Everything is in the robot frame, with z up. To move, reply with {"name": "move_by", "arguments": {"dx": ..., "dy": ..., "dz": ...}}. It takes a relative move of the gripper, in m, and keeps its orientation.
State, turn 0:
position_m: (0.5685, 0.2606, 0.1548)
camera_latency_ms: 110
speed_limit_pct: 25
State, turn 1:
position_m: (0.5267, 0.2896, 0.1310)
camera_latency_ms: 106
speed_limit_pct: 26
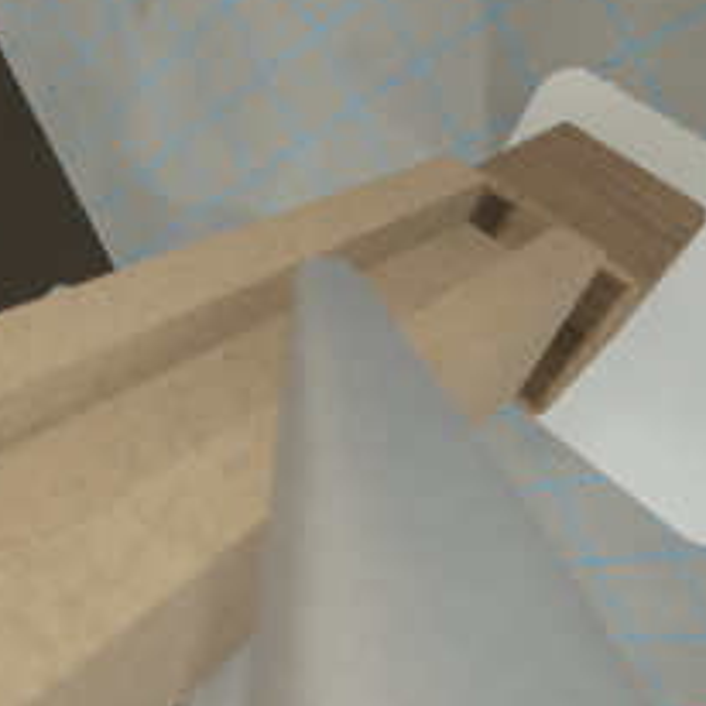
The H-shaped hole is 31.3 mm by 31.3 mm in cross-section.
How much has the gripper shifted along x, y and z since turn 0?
(-0.0418, 0.0290, -0.0238)
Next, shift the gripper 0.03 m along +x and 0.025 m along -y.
{"name": "move_by", "arguments": {"dx": 0.0300, "dy": -0.0250, "dz": 0.0000}}
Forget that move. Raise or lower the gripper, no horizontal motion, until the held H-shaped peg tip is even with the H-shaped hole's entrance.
{"name": "move_by", "arguments": {"dx": 0.0000, "dy": 0.0000, "dz": -0.0096}}
